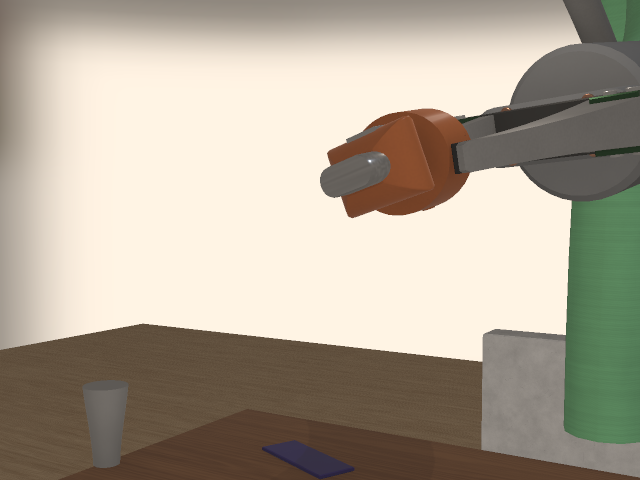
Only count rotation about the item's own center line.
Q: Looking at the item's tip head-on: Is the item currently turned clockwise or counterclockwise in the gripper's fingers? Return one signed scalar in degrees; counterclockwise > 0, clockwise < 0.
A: 12

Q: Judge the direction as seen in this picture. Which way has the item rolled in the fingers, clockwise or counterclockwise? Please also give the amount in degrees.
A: counterclockwise, 12 degrees

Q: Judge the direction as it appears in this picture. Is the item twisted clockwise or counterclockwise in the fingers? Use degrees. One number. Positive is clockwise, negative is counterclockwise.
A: -12

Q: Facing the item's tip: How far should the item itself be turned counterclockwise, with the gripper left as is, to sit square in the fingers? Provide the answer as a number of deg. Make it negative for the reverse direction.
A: -12
